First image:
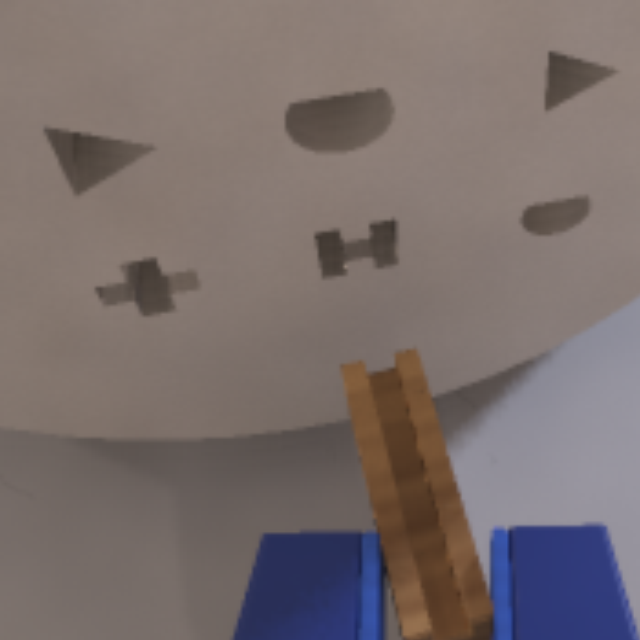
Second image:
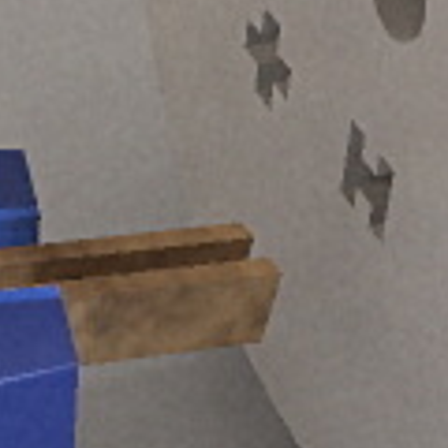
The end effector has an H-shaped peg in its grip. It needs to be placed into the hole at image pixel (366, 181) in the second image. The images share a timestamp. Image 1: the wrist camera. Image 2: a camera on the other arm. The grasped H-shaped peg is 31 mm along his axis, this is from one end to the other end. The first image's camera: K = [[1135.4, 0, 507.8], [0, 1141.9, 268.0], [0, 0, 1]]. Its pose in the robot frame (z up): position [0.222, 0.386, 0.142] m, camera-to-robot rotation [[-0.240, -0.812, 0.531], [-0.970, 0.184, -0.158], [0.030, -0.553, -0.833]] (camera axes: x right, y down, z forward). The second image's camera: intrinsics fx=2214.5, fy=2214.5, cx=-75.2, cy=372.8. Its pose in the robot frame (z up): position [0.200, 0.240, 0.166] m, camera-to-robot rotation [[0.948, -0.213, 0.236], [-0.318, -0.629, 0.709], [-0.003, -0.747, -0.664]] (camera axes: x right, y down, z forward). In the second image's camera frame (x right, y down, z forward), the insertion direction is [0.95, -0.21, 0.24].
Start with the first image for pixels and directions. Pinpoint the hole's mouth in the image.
[358, 249]

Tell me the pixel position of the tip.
[381, 377]

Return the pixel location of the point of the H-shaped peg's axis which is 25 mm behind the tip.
[437, 591]

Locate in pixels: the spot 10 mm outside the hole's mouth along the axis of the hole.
[375, 331]

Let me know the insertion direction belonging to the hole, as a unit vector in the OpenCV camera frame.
[-0.24, -0.81, 0.53]

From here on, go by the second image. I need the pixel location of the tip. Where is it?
[254, 281]

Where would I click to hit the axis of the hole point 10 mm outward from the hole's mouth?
[266, 203]

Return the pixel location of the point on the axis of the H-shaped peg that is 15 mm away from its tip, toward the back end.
[109, 299]

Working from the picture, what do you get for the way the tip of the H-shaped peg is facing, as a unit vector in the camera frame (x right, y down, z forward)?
[0.93, -0.12, 0.36]

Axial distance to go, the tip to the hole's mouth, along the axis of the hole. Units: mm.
10.2 mm

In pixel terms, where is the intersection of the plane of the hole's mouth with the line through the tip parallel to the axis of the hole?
[354, 259]

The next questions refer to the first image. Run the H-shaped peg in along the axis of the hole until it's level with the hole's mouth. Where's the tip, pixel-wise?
[364, 296]

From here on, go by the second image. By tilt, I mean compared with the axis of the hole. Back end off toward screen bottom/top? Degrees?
Toward screen top, 5°

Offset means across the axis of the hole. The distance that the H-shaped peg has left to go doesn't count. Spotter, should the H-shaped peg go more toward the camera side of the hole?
Yes

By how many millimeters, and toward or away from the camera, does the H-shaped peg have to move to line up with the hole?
6.1 mm toward the camera.

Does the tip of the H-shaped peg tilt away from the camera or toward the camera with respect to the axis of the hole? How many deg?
away, 7°

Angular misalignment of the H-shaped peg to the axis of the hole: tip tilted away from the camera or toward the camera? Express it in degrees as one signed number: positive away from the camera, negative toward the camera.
7

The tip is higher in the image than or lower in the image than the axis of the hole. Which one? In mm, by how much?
lower, 6.8 mm

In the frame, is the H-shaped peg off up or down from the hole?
down
